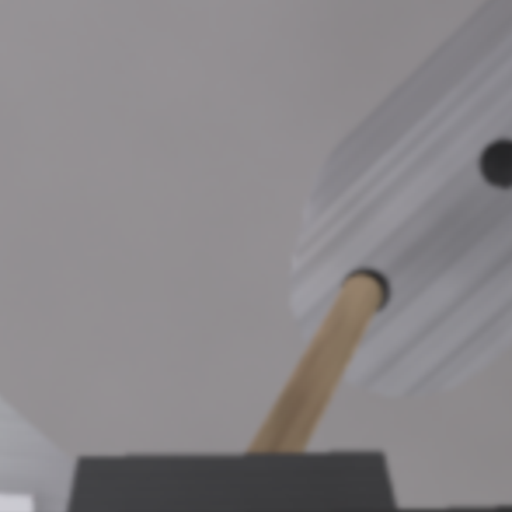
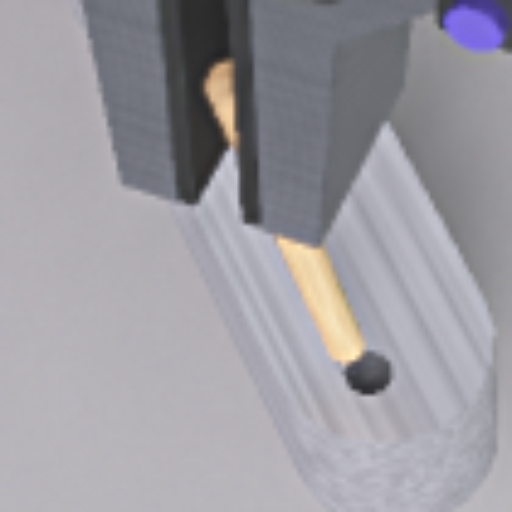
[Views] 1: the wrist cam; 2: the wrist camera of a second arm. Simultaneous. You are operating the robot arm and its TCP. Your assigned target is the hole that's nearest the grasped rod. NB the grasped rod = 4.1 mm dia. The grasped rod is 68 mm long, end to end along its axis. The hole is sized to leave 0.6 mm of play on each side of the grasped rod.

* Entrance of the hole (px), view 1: (366, 291)
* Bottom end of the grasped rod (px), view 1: (361, 294)
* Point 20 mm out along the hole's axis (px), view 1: (358, 373)
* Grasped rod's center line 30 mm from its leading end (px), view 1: (290, 424)
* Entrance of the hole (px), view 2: (369, 373)
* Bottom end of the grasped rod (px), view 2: (346, 344)
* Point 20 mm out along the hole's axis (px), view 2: (356, 286)
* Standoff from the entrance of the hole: 6.0 mm
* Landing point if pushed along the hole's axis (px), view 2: (350, 369)
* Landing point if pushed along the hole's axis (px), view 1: (364, 272)

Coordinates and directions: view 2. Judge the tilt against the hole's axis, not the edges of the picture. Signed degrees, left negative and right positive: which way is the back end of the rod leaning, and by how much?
-5°

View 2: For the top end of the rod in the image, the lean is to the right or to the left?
left

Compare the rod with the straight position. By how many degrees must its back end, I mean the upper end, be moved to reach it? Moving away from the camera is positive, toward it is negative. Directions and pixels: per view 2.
+7°

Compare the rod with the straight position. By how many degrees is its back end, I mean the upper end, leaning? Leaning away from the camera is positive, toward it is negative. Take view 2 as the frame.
-7°
